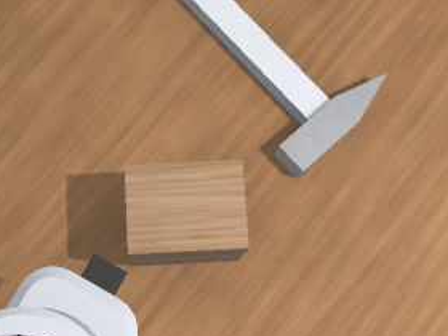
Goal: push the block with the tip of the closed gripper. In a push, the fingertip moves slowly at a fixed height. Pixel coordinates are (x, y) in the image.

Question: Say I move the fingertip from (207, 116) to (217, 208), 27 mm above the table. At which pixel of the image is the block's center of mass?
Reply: (184, 216)

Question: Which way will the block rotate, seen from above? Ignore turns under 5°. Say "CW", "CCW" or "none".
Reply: CW
